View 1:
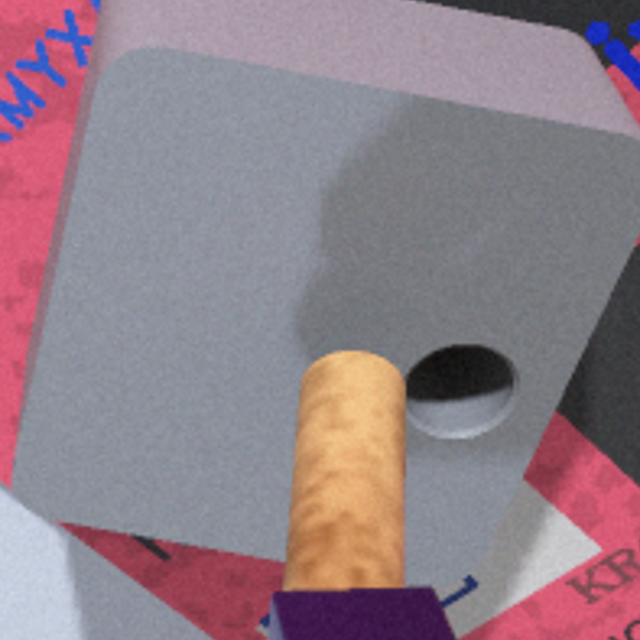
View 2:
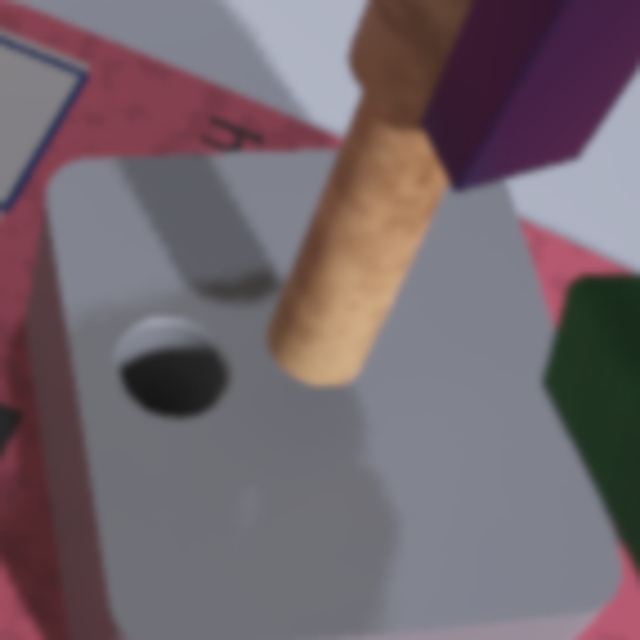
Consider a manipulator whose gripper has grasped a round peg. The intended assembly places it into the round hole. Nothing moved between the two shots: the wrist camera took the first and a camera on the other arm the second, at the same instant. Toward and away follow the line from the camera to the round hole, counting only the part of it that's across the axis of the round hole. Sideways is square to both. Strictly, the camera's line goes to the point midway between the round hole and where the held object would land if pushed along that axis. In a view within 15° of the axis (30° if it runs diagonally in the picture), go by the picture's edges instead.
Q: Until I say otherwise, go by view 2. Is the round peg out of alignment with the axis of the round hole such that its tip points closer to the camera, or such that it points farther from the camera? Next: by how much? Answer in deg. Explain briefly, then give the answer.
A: If it were straight, the round peg would be seen about 35° from end-on
It's seen about 45° from end-on
Its back end leans 45 - 35 = 10° farther from the camera, so its tip points closer to the camera
Answer: 10° closer
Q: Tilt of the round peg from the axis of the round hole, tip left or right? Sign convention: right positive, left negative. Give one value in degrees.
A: -1
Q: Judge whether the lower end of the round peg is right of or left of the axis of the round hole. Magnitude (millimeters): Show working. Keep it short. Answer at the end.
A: Tip at (314, 345), round hole at (172, 367)
Gap along the axis ≈ 9.2 mm
Pushed straight in, it lands at (298, 381)
Its miss has a component of 122.5 px right
Scale that way ≈ 7.58 px/mm
Offset = 122.5 / 7.58 = 16.2 mm
Answer: 16.2 mm right
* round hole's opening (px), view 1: (459, 392)
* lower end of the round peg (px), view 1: (352, 390)
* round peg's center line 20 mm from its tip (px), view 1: (347, 504)
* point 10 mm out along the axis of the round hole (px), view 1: (472, 437)
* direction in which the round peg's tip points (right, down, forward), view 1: [0.20, -0.68, 0.71]
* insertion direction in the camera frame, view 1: [0.08, -0.58, 0.81]
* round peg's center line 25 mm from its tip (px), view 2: (375, 208)
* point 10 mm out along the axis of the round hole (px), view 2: (185, 327)
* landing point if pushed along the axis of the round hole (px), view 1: (344, 349)
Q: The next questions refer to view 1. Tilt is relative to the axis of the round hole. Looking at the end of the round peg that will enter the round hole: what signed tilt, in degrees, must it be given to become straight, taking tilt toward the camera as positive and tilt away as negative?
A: -5°
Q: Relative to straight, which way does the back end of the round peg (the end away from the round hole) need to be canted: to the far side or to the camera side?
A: Camera side
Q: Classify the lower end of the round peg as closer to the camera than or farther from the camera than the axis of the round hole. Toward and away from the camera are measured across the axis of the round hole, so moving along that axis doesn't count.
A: closer
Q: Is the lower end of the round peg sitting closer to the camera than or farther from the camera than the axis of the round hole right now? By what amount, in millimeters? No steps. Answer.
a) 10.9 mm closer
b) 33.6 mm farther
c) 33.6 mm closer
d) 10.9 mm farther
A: a
